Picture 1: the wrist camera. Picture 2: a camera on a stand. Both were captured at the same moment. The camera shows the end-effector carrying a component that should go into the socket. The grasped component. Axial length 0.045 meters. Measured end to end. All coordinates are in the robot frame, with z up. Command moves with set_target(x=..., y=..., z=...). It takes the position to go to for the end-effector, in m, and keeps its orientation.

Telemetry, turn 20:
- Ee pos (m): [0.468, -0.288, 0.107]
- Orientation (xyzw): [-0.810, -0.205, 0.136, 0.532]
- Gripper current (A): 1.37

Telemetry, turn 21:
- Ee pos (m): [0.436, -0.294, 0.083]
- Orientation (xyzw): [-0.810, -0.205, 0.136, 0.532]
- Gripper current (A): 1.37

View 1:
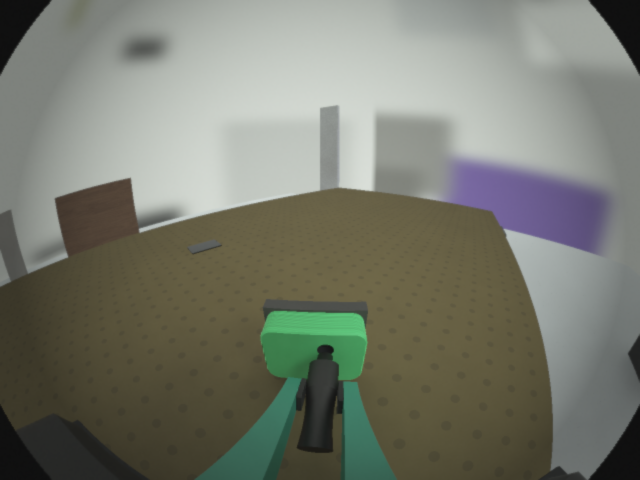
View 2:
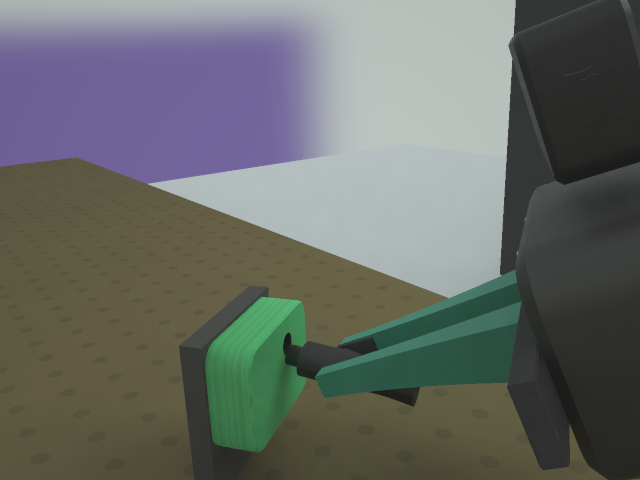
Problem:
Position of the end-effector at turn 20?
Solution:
[0.468, -0.288, 0.107]

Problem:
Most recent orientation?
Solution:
[-0.810, -0.205, 0.136, 0.532]
